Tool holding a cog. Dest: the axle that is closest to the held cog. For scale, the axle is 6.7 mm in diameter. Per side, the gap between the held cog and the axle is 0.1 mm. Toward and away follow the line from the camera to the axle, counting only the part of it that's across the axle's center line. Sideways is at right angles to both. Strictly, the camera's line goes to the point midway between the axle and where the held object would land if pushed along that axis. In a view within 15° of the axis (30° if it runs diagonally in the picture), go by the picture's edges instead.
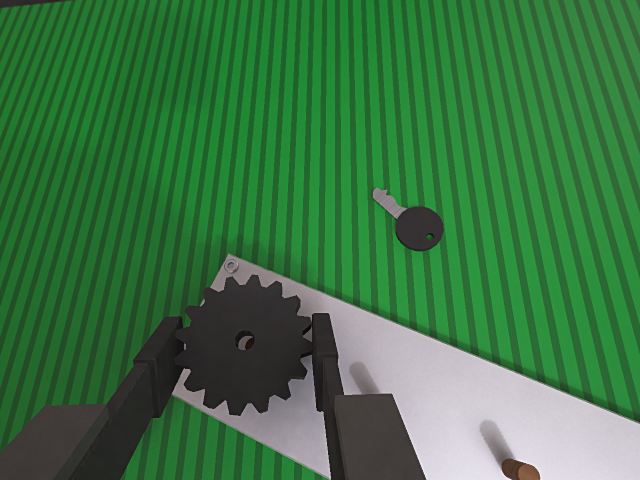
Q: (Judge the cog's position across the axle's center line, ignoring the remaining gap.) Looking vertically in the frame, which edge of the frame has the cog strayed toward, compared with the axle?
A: The bottom edge
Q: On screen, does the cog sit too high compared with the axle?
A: No
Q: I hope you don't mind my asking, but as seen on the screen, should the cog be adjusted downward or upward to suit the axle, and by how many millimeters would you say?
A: Upward, 0.7 mm
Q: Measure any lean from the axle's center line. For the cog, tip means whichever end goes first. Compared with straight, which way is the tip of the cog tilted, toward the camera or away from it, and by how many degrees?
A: Away from the camera, 8°
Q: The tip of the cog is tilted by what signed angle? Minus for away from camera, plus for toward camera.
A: -8°
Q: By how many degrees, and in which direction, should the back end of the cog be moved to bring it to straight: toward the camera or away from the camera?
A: 8°, away from the camera
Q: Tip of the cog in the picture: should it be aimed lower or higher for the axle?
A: higher
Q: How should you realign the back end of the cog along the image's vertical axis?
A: Tilt it down
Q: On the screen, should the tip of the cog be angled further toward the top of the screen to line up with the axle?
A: Yes
